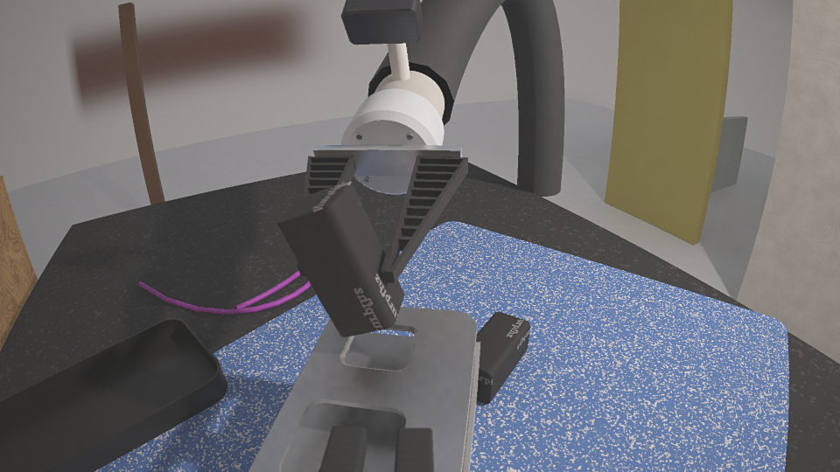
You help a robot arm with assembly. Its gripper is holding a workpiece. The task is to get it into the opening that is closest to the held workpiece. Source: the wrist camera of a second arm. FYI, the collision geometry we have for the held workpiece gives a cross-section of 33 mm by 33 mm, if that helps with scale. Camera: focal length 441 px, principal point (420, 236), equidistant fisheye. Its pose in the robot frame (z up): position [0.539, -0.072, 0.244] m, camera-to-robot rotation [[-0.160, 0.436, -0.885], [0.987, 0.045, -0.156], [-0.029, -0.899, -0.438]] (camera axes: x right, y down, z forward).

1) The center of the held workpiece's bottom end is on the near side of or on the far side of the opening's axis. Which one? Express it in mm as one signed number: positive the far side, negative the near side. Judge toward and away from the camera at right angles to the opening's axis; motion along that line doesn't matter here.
7
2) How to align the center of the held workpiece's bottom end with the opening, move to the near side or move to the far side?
Near side
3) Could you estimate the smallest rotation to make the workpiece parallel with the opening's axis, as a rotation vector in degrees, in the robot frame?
[-20, -1, 0]
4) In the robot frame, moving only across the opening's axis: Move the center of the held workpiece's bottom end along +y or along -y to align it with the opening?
+y
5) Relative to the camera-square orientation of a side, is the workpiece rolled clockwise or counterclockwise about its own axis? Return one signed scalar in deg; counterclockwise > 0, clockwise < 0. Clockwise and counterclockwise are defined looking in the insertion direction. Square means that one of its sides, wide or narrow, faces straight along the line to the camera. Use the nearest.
-30
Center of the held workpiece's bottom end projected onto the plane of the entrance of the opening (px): (375, 337)
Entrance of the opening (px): (380, 345)
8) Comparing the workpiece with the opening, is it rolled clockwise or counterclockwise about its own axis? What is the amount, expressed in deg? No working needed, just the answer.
0°
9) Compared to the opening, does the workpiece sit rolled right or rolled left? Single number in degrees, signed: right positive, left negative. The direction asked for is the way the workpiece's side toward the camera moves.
0
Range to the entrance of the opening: 24.3 cm
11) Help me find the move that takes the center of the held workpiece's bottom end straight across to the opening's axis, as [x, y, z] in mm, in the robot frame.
[6.4, 4.1, 0.0]
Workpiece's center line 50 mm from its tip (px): (331, 235)
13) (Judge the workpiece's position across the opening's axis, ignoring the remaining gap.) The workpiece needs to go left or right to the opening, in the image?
Right
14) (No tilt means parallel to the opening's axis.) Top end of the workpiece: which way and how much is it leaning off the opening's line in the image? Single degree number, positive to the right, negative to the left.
-20°
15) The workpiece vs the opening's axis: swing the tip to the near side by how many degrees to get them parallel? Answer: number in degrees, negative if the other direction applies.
-5
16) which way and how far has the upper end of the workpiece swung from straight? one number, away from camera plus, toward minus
+5°
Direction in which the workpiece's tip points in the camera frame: [0.37, 0.85, 0.38]
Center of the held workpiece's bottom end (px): (373, 314)
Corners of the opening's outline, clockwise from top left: (358, 323), (416, 328), (405, 369), (340, 362)
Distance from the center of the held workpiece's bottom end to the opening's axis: 8 mm
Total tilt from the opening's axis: 20°
